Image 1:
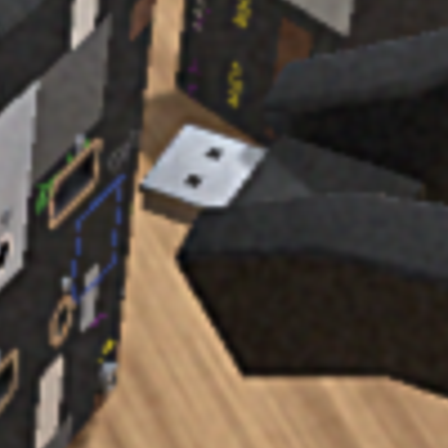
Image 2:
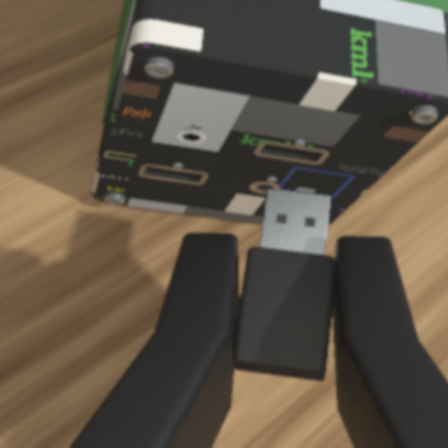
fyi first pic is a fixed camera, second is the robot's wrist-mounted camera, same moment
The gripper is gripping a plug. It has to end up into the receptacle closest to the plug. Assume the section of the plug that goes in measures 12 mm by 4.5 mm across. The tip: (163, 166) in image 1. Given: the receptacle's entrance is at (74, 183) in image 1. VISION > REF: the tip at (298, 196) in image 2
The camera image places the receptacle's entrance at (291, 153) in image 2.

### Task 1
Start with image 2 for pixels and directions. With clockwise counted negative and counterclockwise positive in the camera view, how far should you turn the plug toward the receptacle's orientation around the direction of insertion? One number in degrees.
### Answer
-16.8°
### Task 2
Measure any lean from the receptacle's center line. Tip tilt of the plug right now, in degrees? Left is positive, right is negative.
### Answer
-5.2°
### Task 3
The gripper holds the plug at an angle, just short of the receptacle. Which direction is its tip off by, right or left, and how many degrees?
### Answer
Right, 5.2 degrees
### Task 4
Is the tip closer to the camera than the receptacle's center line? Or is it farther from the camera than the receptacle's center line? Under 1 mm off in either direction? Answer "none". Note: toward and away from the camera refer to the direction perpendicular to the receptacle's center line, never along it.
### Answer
Closer
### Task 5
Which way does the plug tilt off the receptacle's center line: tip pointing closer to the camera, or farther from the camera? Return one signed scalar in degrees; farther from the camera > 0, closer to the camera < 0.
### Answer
1.4
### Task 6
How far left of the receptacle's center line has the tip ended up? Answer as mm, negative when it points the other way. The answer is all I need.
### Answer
-1.6
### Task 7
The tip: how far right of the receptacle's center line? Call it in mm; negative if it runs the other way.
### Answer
1.6
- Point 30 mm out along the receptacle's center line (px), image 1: (299, 247)
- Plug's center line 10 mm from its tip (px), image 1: (235, 191)
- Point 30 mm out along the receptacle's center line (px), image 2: (288, 303)
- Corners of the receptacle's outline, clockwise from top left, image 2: (265, 143), (324, 152), (316, 162), (258, 153)
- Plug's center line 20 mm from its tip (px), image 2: (286, 302)
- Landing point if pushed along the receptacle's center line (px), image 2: (299, 141)
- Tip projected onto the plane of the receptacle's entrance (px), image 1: (77, 142)
